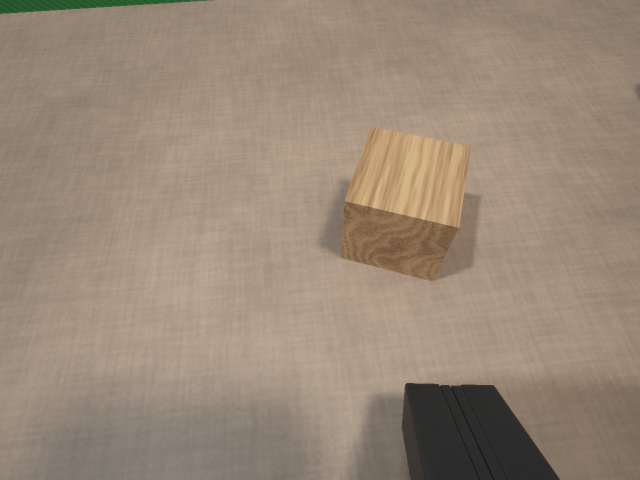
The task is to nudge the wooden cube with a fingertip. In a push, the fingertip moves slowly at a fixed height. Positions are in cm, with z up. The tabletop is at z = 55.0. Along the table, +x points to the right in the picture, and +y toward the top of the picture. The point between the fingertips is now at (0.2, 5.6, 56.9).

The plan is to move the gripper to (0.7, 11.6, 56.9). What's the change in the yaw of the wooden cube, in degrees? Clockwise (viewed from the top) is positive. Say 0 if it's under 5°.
-21

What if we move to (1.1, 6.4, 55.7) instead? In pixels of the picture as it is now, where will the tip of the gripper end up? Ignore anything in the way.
(462, 384)
